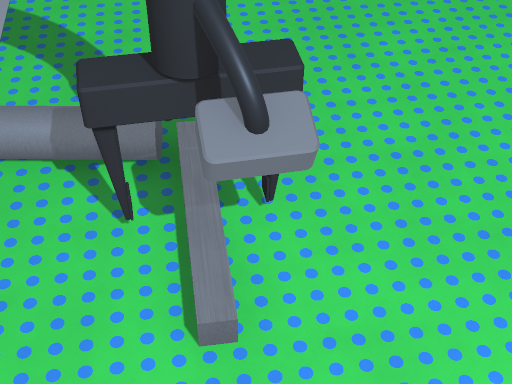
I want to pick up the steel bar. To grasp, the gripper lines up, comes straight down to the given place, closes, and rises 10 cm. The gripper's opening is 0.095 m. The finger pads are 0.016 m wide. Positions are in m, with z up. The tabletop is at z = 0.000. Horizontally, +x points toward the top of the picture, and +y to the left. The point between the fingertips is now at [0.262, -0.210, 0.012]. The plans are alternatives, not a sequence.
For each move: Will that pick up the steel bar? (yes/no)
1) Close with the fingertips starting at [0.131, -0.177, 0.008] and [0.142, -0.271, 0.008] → no
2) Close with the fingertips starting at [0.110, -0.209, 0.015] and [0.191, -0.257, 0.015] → no
